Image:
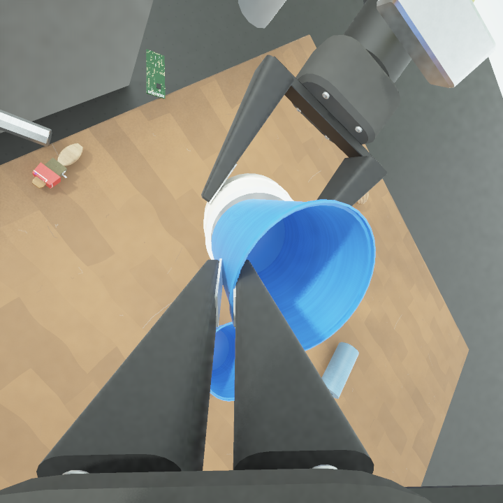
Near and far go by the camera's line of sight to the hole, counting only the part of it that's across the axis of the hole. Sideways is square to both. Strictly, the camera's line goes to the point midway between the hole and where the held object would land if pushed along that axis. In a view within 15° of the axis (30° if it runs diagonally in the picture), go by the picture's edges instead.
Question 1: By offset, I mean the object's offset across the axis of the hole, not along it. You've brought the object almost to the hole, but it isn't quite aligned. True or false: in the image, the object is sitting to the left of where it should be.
True
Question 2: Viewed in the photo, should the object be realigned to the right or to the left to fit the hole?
Right
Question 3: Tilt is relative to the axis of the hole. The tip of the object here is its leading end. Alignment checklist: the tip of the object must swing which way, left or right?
right
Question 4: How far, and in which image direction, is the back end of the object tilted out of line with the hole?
16.9° to the right
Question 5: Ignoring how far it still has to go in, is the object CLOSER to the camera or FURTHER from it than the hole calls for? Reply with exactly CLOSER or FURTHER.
CLOSER
